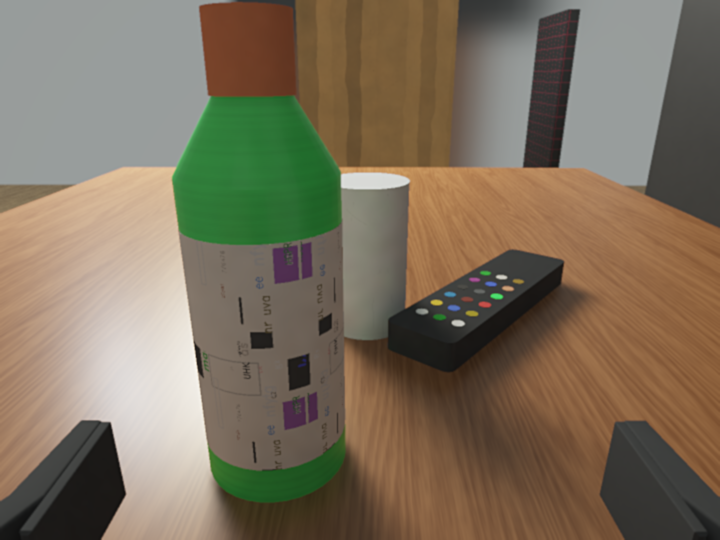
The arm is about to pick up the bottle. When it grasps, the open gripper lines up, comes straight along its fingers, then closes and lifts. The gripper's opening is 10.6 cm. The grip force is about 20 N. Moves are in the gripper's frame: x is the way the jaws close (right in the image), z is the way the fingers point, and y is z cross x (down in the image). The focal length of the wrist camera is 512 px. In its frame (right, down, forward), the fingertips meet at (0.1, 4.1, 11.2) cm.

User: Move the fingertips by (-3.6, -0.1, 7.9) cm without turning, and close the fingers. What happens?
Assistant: It's held firmly, and lifts cleanly.
